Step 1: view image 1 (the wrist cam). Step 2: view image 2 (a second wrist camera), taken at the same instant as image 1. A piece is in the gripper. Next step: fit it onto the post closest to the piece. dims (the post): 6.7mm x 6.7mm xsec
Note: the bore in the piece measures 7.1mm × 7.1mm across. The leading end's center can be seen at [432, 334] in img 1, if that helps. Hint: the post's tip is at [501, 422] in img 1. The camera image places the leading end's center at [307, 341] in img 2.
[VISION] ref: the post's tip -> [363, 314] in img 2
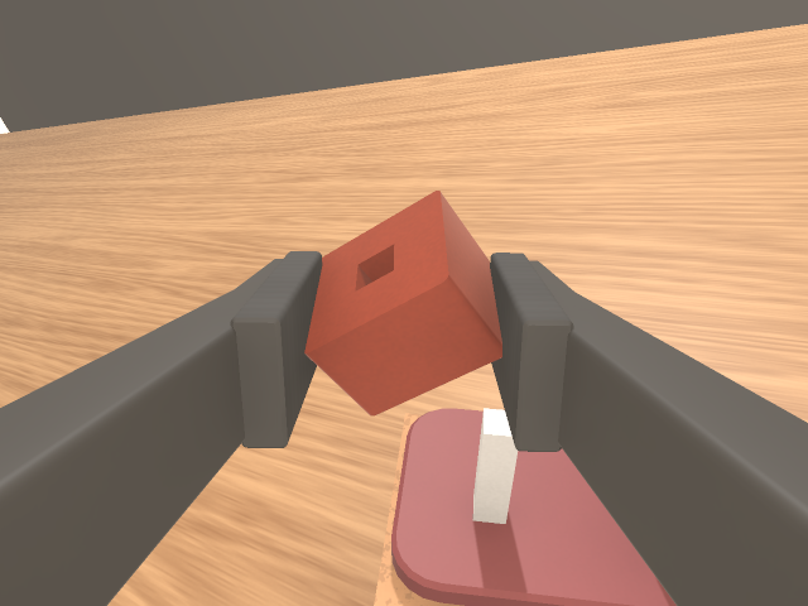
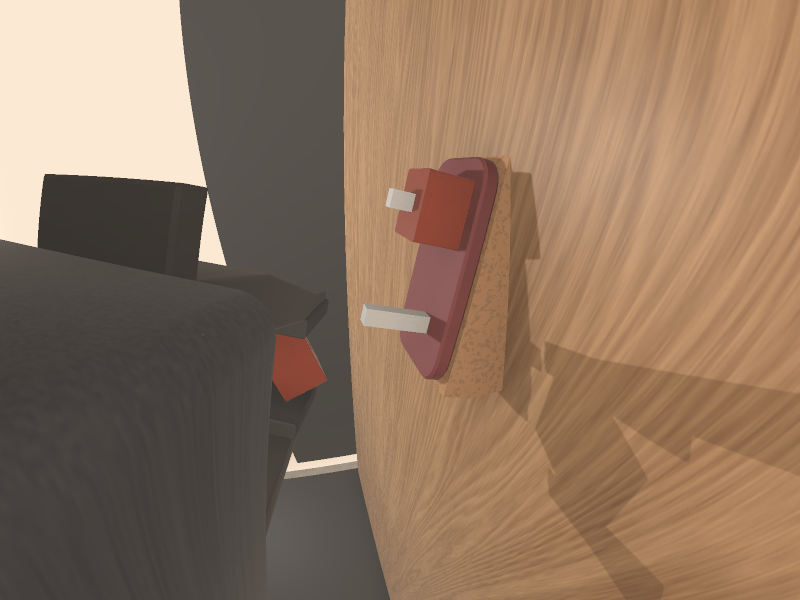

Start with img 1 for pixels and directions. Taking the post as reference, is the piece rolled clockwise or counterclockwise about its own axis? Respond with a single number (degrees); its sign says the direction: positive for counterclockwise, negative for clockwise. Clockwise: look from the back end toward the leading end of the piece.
6
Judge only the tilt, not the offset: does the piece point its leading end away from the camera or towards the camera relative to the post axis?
away
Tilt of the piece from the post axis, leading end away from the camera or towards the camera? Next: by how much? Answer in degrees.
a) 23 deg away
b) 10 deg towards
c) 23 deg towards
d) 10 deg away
d
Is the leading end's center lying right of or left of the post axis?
left
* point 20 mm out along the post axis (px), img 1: [513, 336]
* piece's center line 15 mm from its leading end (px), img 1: [382, 275]
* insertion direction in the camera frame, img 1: [-0.01, 0.83, 0.56]
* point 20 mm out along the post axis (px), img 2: [310, 306]
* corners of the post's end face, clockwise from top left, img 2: [363, 302], [367, 308], [363, 325], [360, 319]
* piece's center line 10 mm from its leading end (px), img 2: [284, 353]
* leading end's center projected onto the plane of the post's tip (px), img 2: [356, 347]
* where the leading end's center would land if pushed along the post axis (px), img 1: [428, 416]
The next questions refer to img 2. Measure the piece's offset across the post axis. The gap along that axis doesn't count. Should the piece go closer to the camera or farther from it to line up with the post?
Closer
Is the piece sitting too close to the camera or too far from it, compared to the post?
Too far
